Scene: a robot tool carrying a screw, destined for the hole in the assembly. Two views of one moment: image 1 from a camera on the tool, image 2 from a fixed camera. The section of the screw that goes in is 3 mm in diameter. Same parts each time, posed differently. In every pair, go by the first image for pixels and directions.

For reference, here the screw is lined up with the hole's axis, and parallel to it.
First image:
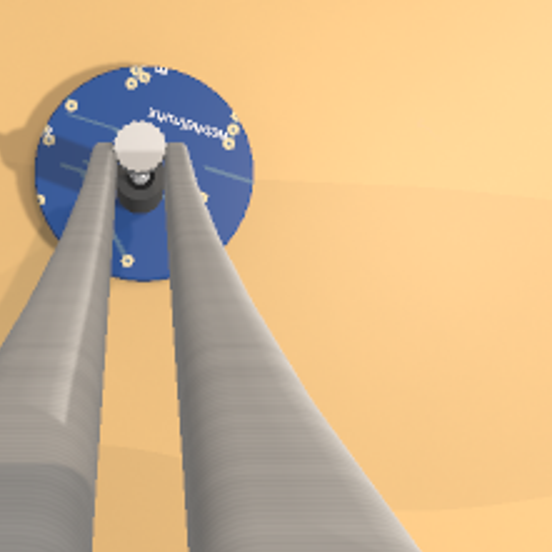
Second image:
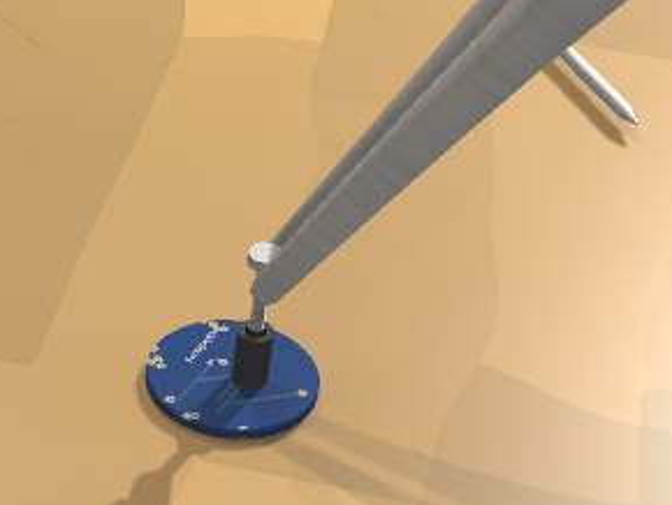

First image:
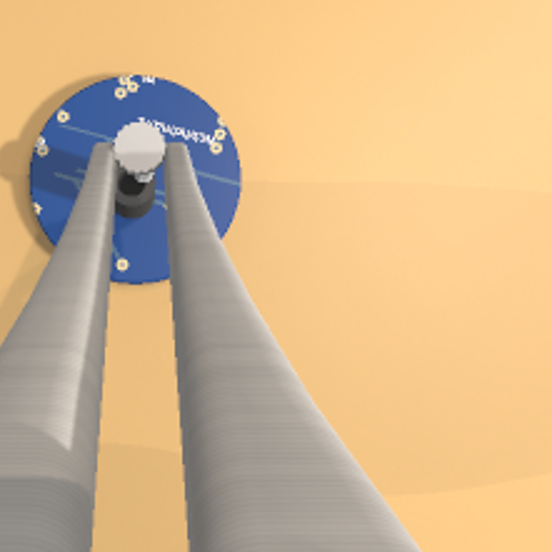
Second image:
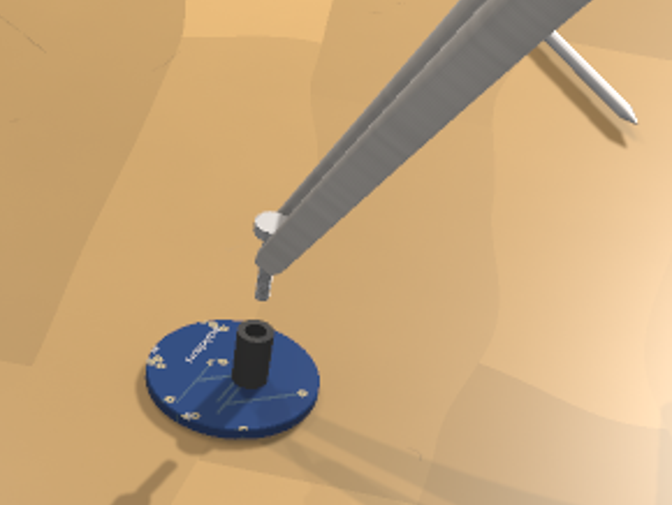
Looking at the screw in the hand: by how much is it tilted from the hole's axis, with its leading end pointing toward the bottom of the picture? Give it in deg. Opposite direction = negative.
-1

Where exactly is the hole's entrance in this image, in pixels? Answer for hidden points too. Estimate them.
(131, 182)

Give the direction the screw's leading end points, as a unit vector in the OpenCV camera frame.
[0.03, 0.25, 0.97]
